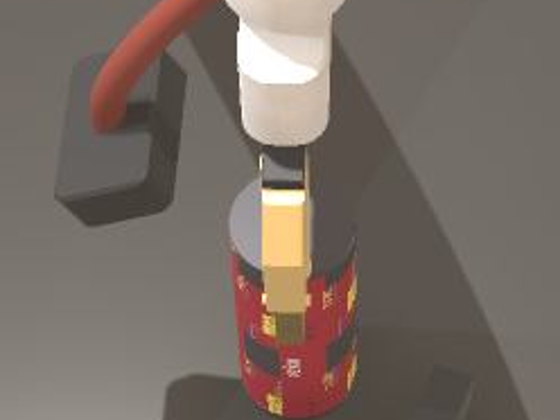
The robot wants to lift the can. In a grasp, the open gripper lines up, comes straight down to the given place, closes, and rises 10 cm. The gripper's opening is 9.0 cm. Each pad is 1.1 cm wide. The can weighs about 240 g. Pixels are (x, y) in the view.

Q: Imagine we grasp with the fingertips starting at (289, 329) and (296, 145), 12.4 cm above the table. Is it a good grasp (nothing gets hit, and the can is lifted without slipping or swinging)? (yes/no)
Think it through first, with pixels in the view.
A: Way in: clear.
The fingers overlap it by 1.0 cm from their tips.
Width at the pads: 5.2 cm
Once gripped, the pads press on it head-on.
Weight: about 240 g
Center of mass: (295, 300), 0.1 cm horizontally from the middle of where it's gripped
The pads can hold that.
Answer: yes
